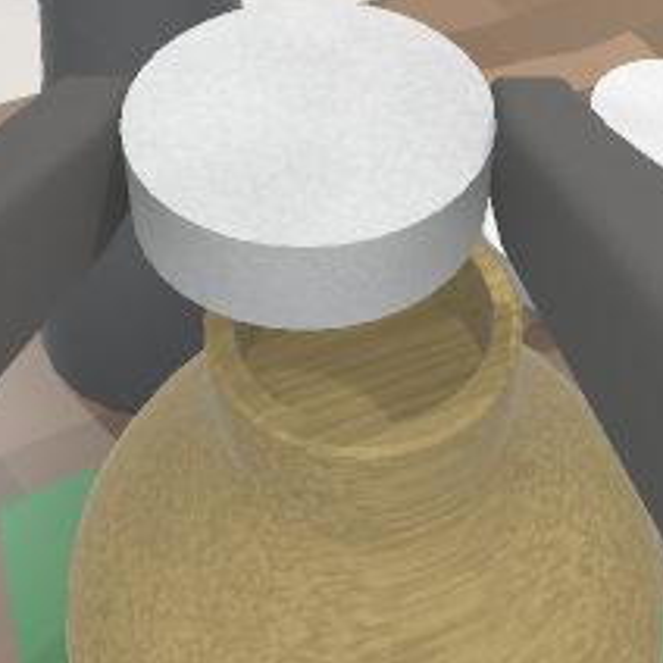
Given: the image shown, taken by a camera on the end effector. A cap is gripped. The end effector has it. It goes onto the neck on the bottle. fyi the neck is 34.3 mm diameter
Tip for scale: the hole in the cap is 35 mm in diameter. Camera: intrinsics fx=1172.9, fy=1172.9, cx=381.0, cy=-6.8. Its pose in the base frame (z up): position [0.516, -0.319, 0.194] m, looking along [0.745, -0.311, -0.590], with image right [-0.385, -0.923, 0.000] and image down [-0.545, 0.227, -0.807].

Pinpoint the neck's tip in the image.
(363, 309)
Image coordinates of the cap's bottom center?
(311, 189)
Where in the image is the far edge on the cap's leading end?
(309, 78)
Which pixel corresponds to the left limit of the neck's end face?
(210, 316)
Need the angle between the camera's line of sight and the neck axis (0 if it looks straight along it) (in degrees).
39 degrees
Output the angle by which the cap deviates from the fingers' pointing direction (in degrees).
67 degrees
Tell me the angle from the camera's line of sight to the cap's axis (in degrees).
45 degrees
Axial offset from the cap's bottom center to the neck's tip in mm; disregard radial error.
10 mm
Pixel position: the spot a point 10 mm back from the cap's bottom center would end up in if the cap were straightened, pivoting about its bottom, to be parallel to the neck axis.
(307, 120)
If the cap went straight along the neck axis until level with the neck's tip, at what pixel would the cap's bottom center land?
(314, 255)
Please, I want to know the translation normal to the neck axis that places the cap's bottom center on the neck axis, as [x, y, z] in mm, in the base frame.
[-9.1, -2.3, 0.0]
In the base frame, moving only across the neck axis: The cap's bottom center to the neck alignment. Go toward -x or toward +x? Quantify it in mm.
-x, 9 mm
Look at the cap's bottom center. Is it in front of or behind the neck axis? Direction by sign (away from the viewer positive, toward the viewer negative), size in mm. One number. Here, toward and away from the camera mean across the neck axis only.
+8
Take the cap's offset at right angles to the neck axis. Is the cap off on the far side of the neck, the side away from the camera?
Yes
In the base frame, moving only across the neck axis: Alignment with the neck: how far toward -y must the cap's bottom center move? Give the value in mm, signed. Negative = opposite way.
+2
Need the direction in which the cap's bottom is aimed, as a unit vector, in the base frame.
[-0.01, 0.03, -1.00]
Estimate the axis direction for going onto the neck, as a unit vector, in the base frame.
[0.00, 0.00, -1.00]
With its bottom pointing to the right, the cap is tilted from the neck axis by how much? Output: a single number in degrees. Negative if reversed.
-1
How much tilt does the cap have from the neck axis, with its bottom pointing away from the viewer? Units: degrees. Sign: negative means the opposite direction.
-1
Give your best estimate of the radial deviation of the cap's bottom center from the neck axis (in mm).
9 mm
